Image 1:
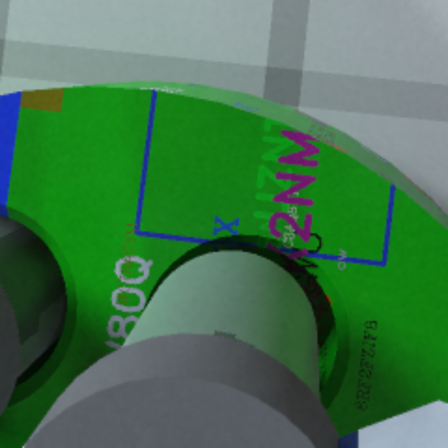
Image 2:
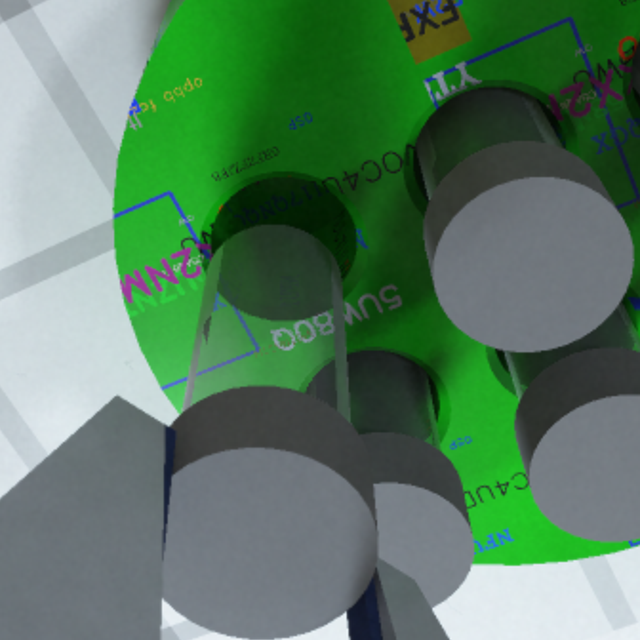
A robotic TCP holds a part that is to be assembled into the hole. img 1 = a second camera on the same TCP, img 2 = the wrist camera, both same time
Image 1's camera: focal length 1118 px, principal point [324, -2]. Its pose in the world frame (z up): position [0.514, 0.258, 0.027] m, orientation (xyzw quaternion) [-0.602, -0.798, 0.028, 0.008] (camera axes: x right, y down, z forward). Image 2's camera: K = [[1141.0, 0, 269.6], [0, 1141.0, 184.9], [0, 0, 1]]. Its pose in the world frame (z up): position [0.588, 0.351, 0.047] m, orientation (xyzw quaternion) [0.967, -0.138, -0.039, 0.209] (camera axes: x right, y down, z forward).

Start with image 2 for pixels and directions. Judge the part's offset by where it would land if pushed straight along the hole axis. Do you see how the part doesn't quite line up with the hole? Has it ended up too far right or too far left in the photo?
It's ended up too far left.
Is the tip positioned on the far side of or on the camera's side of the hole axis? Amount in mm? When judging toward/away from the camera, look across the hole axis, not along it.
2.6 mm to the far side
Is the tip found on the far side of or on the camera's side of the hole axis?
Far side
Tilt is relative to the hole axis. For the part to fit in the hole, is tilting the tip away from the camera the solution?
No
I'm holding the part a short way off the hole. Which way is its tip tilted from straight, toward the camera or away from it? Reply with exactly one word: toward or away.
away
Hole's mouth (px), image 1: [244, 341]
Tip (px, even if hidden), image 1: [230, 337]
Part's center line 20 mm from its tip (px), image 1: [219, 378]
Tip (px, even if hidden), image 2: [273, 284]
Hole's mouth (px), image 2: [283, 248]
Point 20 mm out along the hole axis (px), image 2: [283, 302]
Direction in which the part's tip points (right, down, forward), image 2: [0.03, -0.38, 0.92]
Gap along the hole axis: 9.0 mm
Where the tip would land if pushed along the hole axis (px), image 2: [274, 260]
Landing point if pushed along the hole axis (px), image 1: [236, 322]
